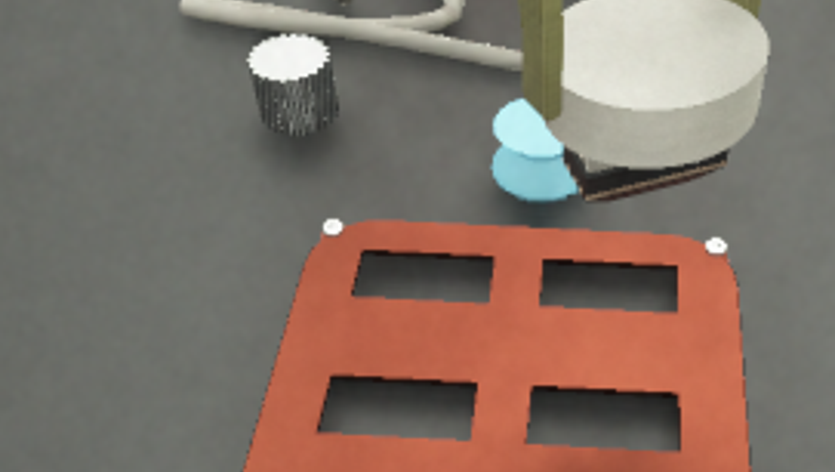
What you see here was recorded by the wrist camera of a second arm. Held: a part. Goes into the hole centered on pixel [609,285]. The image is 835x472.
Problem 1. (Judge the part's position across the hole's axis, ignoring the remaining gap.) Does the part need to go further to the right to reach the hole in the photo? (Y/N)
N
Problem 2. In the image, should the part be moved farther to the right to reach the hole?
No
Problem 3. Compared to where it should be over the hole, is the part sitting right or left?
right
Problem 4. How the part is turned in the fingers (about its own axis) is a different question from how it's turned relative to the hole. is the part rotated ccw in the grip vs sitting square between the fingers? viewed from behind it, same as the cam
no
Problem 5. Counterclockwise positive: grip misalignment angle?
-14°
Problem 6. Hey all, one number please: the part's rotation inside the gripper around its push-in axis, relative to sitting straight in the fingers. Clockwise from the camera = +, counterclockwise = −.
14°
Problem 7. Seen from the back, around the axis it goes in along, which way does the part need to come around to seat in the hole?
Clockwise
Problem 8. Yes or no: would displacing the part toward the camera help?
No
